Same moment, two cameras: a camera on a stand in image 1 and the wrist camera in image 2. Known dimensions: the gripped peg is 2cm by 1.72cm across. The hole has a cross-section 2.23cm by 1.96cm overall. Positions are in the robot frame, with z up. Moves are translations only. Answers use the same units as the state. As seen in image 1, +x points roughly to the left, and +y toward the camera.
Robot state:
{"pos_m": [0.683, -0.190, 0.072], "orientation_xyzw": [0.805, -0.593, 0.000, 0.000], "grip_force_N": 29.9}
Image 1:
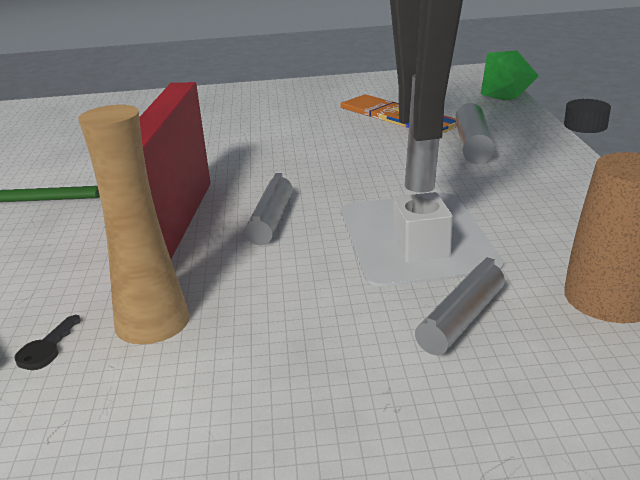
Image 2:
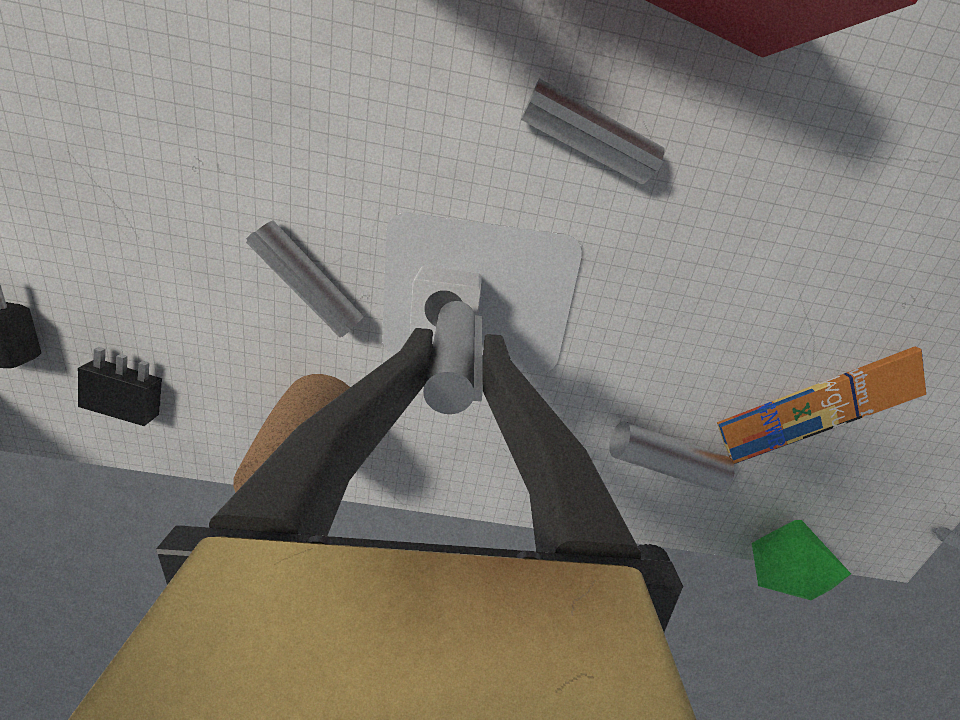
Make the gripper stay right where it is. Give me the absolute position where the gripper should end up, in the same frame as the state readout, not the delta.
[0.683, -0.190, 0.072]
